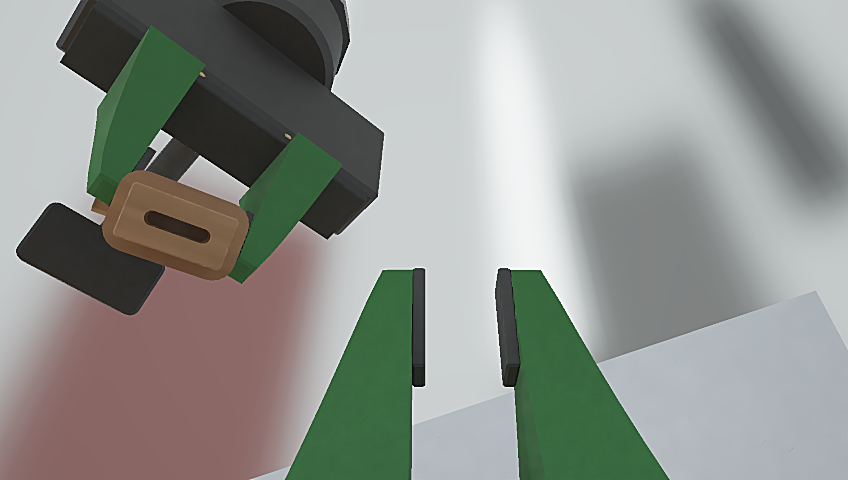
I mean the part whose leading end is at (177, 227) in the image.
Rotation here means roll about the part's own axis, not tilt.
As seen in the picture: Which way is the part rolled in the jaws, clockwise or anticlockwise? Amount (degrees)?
anticlockwise, 12°
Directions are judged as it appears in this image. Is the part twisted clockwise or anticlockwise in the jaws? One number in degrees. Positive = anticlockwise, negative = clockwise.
12
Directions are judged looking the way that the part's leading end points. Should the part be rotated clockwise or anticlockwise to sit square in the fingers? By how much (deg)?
anticlockwise, 12°
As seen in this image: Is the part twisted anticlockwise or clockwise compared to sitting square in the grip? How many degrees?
anticlockwise, 12°
